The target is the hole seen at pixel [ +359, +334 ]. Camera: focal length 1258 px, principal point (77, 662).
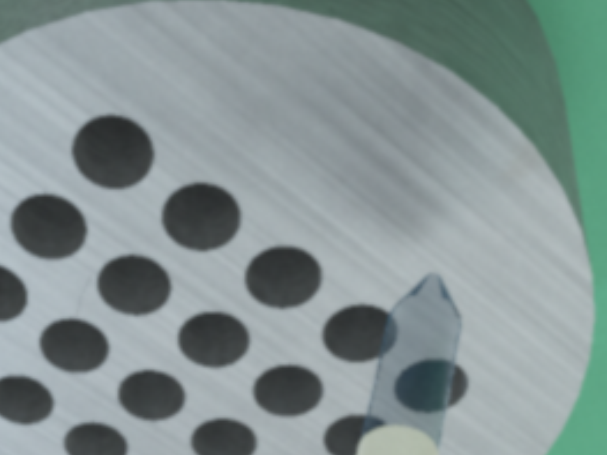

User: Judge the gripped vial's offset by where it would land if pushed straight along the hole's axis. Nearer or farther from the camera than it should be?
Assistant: nearer

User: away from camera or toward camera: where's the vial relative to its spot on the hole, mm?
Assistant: toward camera, 15.8 mm

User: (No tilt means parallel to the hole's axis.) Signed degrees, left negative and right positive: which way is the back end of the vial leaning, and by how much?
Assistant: -9°

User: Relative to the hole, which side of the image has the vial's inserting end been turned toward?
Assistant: Right

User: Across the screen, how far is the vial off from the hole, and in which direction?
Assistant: 10.1 mm to the right
